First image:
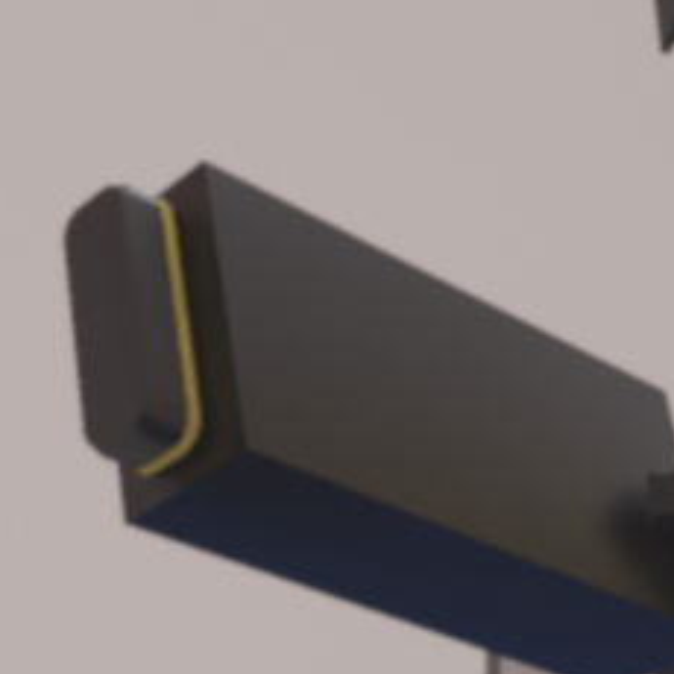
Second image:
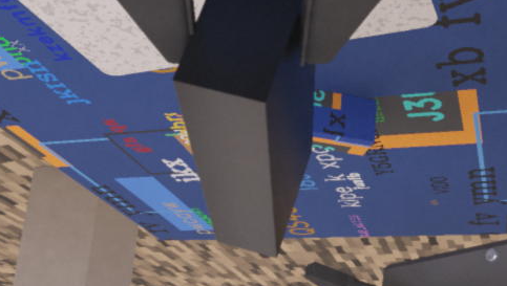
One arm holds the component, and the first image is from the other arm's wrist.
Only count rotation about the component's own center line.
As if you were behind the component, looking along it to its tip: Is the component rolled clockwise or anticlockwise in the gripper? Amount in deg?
clockwise, 18°
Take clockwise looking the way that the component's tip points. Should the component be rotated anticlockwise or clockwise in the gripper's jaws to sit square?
anticlockwise
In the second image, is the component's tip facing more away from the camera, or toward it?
away
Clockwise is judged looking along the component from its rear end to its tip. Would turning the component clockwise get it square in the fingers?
no
